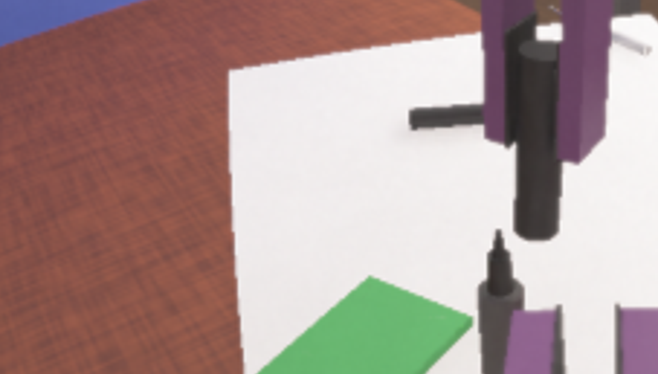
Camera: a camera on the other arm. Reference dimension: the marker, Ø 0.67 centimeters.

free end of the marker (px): (498, 231)
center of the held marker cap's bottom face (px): (536, 229)
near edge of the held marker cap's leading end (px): (536, 243)
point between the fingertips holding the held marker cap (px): (545, 142)
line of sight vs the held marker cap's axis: 54 degrees
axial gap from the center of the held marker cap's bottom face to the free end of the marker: 2.9 mm
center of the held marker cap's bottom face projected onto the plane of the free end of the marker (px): (536, 240)
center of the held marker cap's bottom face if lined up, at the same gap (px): (498, 221)
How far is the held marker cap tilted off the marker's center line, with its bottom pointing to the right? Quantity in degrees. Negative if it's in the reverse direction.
-2
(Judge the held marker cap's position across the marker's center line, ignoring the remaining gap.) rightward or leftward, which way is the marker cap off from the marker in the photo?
rightward
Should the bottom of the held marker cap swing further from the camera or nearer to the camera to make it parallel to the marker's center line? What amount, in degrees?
1 degree nearer
